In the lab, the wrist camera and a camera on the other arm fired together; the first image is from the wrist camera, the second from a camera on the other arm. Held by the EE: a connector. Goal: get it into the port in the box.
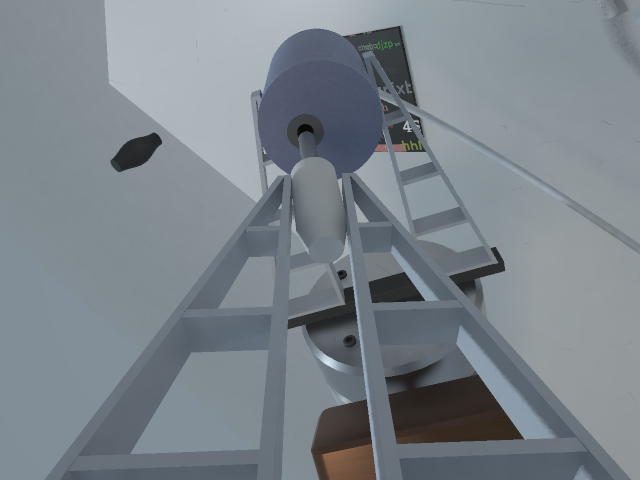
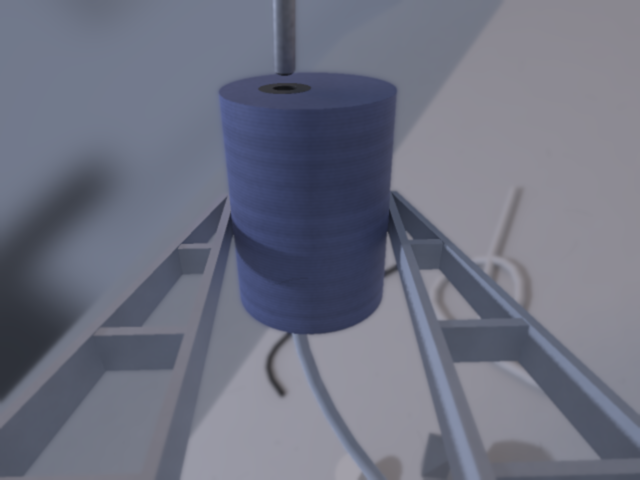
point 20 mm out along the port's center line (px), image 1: (305,164)
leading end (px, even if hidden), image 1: (306,137)
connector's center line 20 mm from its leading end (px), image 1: (314,181)
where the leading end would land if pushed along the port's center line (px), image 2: (285,88)

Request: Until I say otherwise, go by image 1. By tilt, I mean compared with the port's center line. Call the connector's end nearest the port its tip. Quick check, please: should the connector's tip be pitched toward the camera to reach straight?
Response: No

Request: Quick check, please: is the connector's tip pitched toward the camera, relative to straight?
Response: Yes

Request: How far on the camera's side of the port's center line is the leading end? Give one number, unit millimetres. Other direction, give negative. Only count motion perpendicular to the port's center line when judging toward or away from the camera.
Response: 0

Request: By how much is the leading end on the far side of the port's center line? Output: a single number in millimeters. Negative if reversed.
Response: 0
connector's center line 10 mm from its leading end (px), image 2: (283,11)

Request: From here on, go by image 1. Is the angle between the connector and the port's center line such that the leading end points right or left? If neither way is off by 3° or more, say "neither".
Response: left
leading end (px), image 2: (284,73)
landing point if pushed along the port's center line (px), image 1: (306,133)
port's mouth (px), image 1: (305,132)
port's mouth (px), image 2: (284,88)
